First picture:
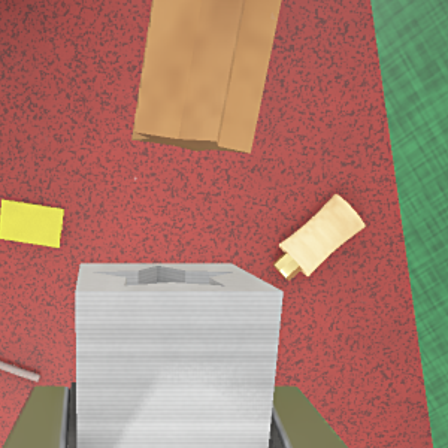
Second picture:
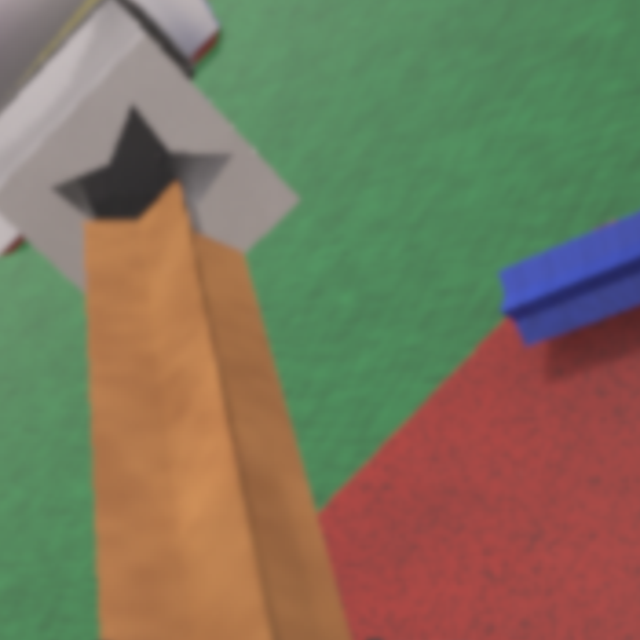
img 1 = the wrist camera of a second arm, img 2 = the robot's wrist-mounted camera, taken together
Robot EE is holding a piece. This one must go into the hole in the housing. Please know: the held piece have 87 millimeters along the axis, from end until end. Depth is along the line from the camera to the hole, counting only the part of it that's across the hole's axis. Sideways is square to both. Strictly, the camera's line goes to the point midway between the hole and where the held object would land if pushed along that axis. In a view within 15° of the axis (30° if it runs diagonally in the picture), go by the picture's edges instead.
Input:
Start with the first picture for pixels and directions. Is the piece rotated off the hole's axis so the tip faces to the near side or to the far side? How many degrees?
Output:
near side, 1.4°

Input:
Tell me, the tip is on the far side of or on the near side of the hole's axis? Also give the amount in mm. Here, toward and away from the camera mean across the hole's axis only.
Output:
0 mm

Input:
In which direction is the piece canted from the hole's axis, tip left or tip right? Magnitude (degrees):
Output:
left, 7.7°

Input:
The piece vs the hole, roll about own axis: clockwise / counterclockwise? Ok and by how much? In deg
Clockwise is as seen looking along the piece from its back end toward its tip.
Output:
clockwise, 19.9°

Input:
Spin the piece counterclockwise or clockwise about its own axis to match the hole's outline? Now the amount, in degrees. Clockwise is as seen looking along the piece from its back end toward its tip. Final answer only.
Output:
counterclockwise, 19.9°
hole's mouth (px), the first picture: (165, 275)
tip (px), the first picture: (185, 143)
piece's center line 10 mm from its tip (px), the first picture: (199, 63)
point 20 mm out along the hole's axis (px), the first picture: (171, 127)
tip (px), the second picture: (157, 261)
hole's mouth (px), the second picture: (145, 200)
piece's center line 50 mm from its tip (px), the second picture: (197, 530)
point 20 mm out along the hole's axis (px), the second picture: (174, 252)
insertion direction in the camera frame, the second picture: [-0.11, -0.48, 0.87]
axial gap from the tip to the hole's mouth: 18 mm
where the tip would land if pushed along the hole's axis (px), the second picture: (133, 214)
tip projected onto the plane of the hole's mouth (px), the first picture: (179, 275)
